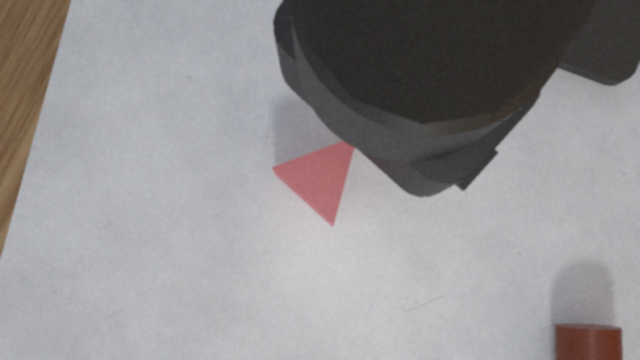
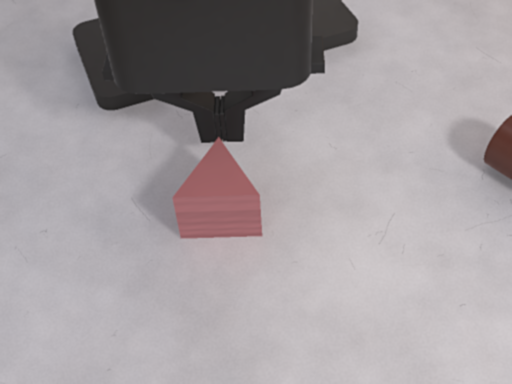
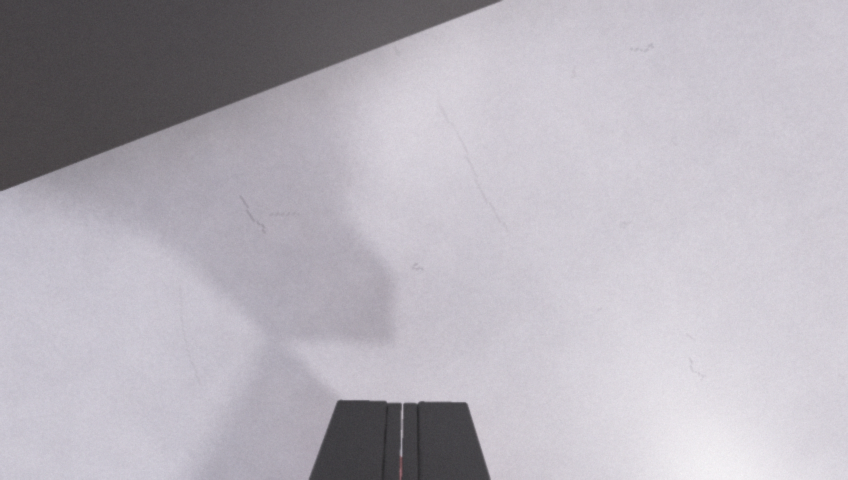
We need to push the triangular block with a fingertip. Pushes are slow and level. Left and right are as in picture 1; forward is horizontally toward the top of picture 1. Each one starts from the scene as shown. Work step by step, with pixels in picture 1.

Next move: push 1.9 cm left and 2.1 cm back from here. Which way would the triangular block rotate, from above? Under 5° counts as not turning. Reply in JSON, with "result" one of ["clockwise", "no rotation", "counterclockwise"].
Center of mass: (320, 179)
Path: (380, 115) to (339, 158)
The line of the push goes through the center of mass.
That leaves almost no lever to turn it.
Answer: {"result": "no rotation"}

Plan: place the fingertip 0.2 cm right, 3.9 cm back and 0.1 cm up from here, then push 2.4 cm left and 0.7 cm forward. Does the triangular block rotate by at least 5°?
Center of mass: (320, 179)
Path: (384, 195) to (332, 181)
The line of the push goes through the center of mass.
That leaves almost no lever to turn it.
Answer: No

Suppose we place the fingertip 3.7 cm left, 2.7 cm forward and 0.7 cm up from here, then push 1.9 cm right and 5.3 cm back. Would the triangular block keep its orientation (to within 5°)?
Center of mass: (320, 179)
Path: (302, 56) to (342, 168)
Looking along the push, its line passes 1.1 cm left of the center of mass.
Pushing on the left turns it clockwise.
Answer: No

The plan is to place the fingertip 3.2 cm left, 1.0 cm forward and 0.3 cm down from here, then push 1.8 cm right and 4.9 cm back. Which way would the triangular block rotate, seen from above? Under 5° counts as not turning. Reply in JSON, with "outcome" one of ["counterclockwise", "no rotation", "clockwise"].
Center of mass: (320, 179)
Path: (313, 96) to (351, 196)
Looking along the push, its line passes 1.1 cm left of the center of mass.
Pushing on the left turns it clockwise.
Answer: {"outcome": "clockwise"}
